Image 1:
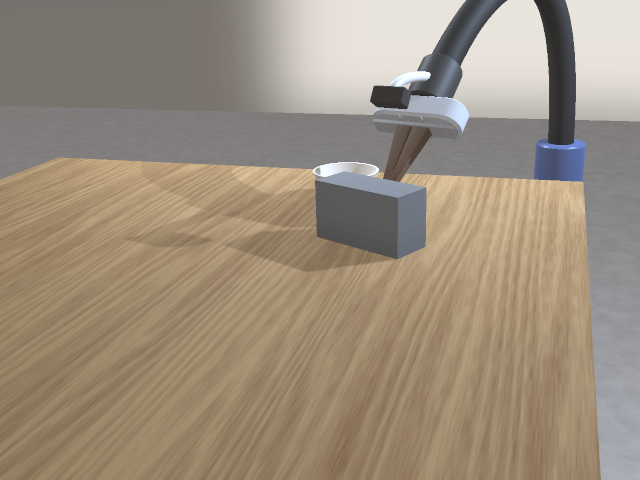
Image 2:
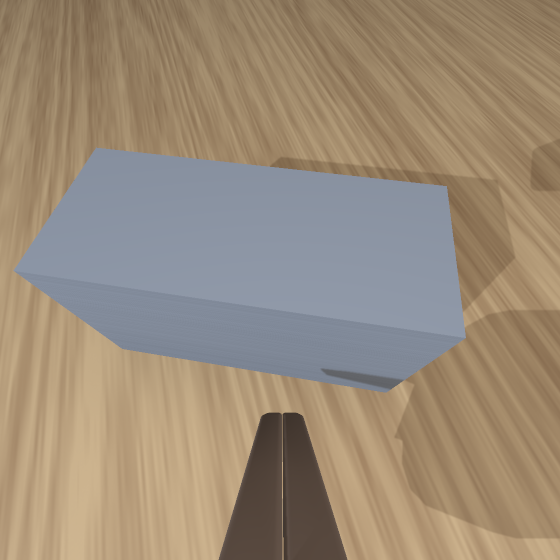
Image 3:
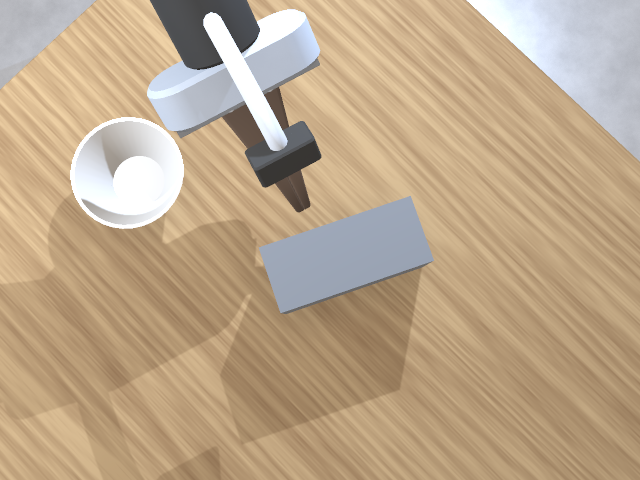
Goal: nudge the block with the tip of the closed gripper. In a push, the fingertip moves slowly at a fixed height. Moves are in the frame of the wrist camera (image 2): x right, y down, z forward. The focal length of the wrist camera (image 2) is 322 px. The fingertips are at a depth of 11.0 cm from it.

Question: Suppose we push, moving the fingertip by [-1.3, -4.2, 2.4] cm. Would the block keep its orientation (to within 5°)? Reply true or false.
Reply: true

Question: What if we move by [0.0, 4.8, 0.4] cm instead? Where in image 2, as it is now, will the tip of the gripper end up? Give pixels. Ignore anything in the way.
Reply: [282, 550]

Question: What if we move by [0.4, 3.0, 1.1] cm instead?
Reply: [293, 486]
